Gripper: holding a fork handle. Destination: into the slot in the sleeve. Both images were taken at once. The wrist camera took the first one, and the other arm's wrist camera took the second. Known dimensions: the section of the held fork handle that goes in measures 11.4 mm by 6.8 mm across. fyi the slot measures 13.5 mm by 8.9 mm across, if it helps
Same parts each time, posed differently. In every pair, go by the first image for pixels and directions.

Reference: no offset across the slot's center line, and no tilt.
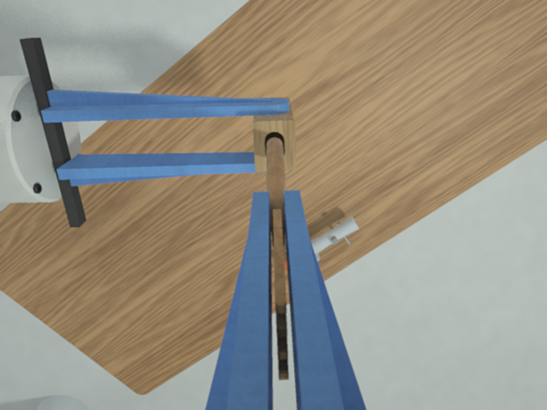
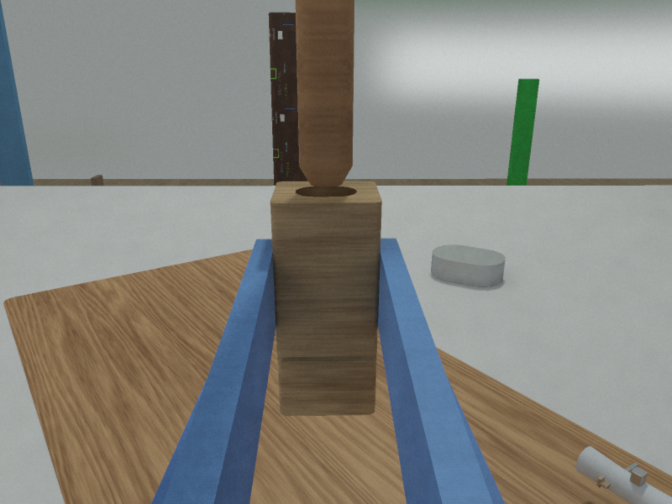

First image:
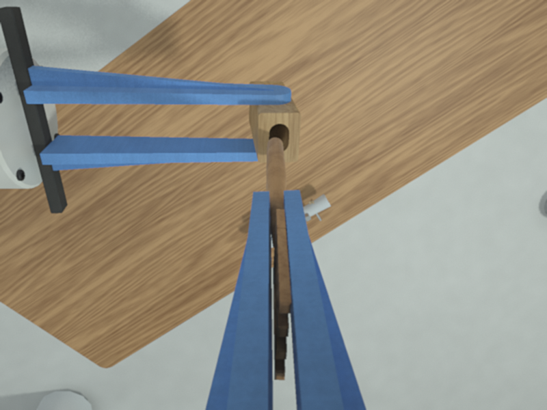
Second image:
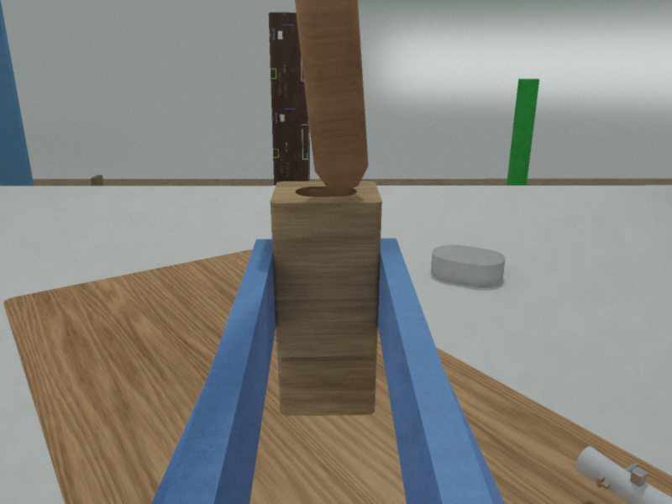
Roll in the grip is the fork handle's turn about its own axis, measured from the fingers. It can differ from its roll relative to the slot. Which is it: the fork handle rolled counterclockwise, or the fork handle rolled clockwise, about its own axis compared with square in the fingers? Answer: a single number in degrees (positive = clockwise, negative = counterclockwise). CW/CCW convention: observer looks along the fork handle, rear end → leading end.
+5
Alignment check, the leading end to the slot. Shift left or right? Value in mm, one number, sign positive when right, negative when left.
+3.1
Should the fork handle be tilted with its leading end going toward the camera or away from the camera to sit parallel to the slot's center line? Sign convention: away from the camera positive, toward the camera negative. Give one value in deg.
-7
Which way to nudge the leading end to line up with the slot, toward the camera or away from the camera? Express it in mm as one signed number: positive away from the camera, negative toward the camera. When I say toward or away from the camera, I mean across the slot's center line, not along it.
-2.7
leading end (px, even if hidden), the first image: [274, 147]
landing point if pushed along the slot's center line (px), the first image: [274, 146]
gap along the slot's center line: 1.8 mm

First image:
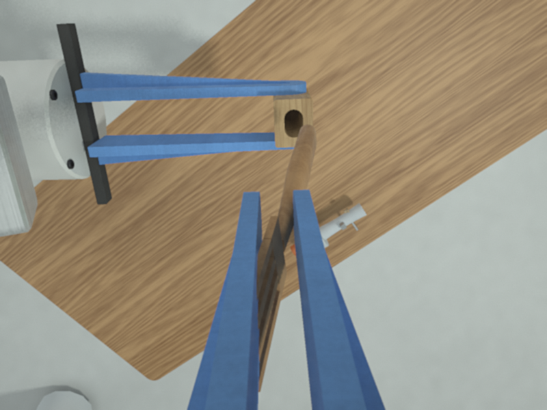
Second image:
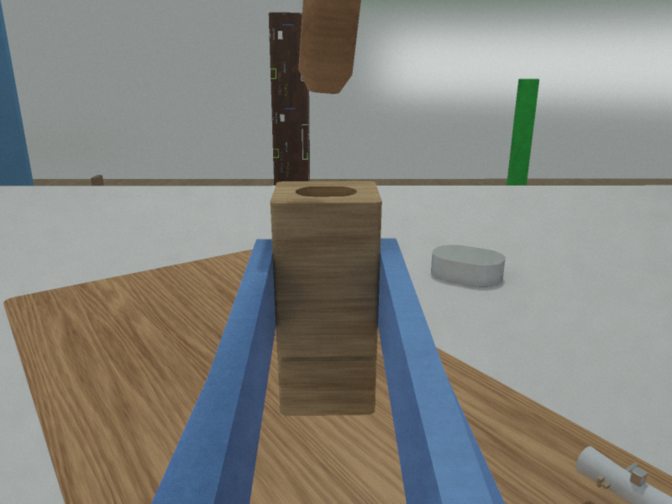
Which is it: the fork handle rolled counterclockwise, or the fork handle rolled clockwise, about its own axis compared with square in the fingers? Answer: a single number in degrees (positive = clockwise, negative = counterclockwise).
-6
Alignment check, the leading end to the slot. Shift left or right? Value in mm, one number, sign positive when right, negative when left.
-5.5
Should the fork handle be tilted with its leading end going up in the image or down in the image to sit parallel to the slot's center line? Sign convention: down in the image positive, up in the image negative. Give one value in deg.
+6
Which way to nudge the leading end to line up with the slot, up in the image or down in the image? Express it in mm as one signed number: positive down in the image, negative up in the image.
+0.6
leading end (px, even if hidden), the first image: [309, 134]
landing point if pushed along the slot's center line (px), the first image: [305, 122]
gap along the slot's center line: 20.6 mm

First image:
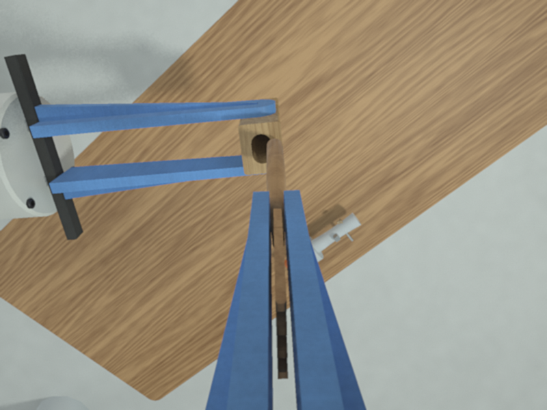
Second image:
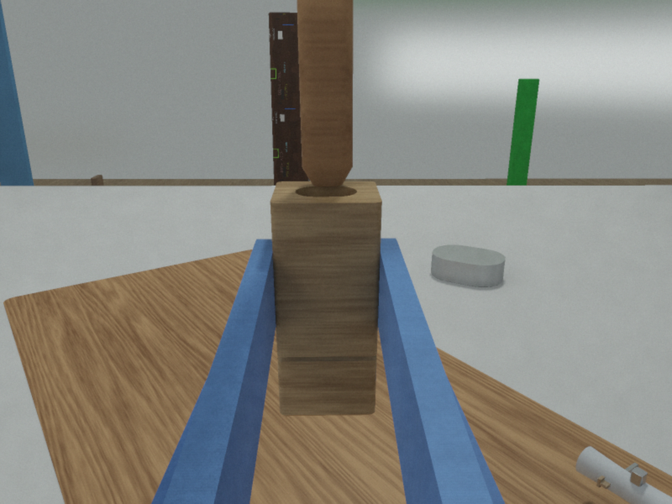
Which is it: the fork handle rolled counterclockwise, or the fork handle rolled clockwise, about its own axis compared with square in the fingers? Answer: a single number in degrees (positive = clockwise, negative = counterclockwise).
+1
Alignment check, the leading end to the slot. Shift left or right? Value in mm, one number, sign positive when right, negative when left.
-5.7
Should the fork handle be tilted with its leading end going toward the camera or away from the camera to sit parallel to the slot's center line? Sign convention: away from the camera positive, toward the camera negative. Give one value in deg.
-1
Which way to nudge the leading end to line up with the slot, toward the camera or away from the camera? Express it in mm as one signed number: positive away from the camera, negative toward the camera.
+0.3
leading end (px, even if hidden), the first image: [274, 148]
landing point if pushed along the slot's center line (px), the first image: [274, 148]
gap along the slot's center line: 0.2 mm
